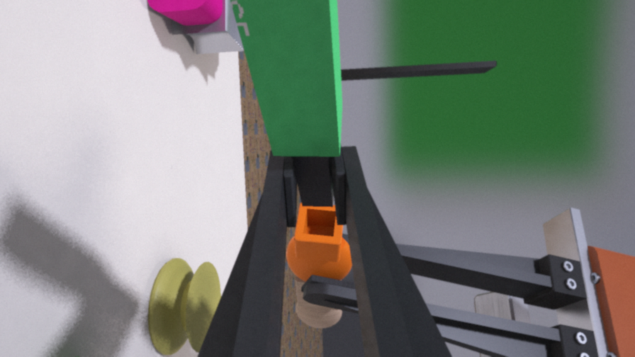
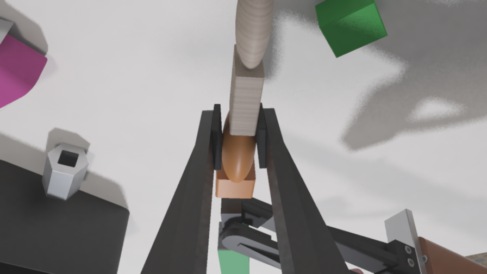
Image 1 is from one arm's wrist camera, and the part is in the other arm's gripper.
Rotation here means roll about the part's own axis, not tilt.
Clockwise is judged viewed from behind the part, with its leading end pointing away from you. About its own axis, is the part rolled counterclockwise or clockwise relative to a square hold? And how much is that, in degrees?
0 deg

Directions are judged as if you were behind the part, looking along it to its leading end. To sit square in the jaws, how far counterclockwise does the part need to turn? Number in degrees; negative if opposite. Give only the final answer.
0
